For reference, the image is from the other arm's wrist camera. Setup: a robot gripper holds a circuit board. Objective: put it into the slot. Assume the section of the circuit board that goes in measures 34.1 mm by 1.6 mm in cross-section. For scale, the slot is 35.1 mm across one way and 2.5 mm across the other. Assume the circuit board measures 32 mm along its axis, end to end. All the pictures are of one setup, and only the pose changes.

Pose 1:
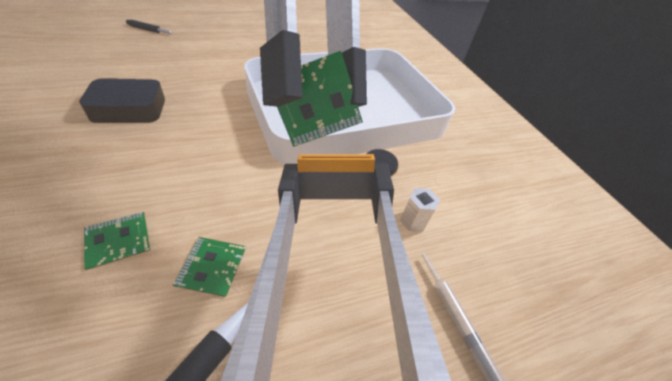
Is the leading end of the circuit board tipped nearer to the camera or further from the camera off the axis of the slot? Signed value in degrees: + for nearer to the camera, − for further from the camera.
6.7
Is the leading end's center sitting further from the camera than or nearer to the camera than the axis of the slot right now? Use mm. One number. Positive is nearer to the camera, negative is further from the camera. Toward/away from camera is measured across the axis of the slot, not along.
9.1
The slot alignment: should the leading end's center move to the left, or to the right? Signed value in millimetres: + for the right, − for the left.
3.9
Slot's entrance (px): (335, 156)
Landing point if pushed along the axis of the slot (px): (328, 164)

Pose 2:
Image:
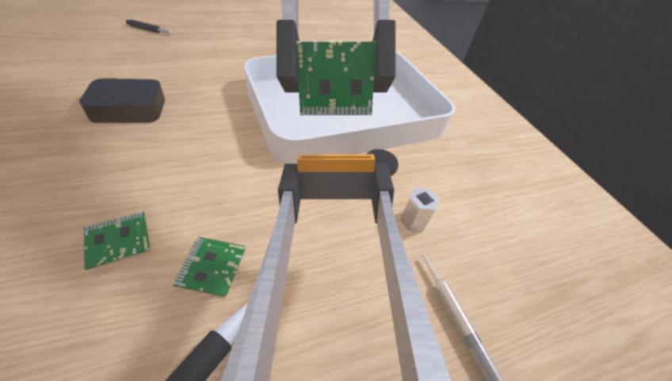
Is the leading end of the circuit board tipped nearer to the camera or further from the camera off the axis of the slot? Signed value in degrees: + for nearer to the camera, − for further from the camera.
0.0
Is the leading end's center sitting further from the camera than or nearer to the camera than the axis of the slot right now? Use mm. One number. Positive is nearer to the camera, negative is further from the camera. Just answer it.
0.0
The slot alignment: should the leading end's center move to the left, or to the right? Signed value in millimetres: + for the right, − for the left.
0.0
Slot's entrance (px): (335, 156)
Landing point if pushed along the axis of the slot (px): (336, 156)

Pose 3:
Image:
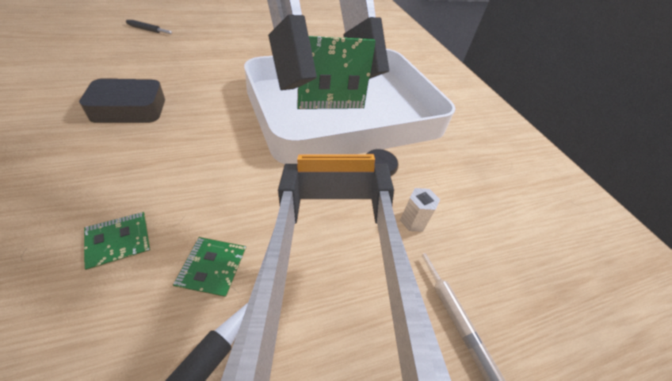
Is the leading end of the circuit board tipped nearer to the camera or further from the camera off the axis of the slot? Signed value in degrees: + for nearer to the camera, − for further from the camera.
-5.4
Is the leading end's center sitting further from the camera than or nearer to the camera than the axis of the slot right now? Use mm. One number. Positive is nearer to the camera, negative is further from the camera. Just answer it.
-5.4
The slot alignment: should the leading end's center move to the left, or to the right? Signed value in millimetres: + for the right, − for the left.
2.1
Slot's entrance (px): (335, 156)
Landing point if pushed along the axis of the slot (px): (331, 152)

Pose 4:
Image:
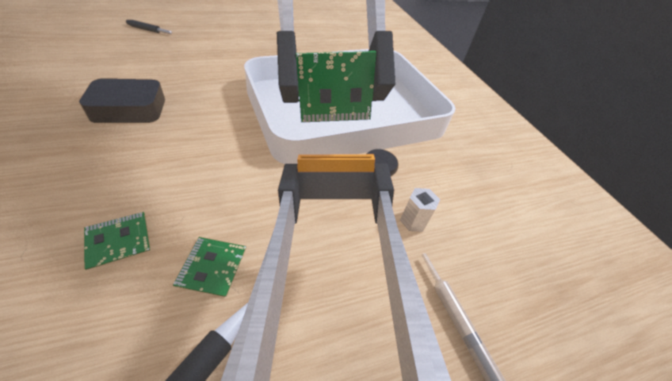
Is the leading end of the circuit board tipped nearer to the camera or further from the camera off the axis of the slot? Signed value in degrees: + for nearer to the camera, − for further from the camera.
-8.9
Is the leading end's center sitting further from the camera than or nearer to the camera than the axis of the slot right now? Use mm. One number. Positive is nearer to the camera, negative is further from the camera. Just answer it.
-2.5
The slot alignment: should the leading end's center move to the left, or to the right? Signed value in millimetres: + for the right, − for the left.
0.0
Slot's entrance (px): (335, 156)
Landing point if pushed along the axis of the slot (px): (335, 154)

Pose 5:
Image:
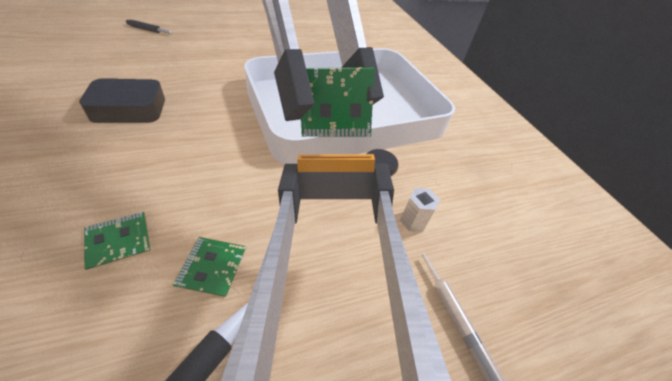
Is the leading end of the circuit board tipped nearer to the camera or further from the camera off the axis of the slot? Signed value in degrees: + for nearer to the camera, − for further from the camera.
0.3
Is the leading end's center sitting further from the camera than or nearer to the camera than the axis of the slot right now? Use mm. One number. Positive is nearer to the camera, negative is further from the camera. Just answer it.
0.0
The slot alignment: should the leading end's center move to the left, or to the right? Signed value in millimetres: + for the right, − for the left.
-0.2
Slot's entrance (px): (335, 156)
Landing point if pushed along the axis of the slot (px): (336, 156)

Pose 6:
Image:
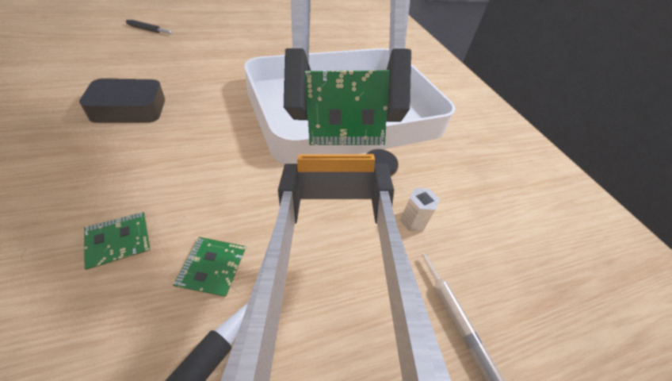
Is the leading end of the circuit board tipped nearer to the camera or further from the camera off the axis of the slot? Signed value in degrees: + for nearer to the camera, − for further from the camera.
0.5
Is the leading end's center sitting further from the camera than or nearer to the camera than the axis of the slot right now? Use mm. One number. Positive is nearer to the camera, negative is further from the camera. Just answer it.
13.8
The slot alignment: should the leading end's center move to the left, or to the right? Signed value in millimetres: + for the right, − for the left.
-5.2
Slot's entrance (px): (335, 156)
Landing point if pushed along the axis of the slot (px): (346, 168)

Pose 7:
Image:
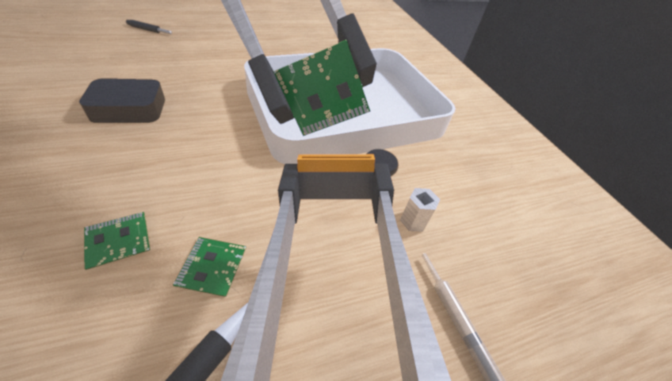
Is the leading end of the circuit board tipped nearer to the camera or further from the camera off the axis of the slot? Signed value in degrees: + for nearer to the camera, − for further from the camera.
0.7
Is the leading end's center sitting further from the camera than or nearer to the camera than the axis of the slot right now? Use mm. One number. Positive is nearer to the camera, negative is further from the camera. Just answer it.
4.0
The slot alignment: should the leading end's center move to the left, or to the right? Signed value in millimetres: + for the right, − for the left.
-0.1
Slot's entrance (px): (335, 156)
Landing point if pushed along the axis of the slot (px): (336, 160)
